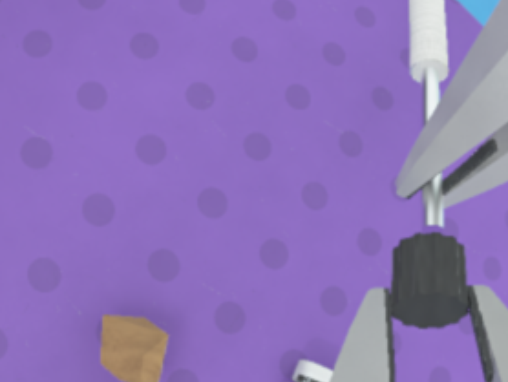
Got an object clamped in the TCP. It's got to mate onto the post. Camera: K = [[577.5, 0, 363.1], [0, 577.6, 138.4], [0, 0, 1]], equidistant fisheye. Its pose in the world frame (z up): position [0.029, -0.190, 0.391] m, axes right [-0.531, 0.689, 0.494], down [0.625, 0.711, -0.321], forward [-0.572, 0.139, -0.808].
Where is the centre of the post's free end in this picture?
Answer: (432, 229)
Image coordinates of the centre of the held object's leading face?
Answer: (428, 253)
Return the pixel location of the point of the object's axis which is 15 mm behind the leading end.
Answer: (429, 297)
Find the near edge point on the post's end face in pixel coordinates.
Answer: (432, 224)
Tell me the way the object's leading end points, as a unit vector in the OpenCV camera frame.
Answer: [0.05, -0.70, 0.71]
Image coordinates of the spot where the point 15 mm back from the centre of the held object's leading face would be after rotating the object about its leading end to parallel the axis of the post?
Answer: (429, 301)
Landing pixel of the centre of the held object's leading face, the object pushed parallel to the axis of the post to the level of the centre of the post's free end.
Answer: (428, 221)
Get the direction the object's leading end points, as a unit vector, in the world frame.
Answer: [-0.87, -0.36, -0.32]
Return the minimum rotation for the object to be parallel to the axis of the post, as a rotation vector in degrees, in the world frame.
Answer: [-5, 7, 5]
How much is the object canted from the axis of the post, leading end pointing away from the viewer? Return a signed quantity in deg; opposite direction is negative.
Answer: 10
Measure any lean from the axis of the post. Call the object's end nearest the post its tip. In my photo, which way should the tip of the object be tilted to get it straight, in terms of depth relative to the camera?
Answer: Toward the camera
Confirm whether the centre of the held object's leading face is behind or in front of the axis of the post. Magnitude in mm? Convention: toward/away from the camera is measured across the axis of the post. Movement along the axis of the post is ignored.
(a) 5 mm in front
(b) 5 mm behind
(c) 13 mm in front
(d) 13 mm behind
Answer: a
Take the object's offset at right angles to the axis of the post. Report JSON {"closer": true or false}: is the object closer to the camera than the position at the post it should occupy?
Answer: {"closer": true}
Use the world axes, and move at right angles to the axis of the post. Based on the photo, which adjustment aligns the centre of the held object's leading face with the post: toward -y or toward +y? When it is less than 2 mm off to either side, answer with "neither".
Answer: +y
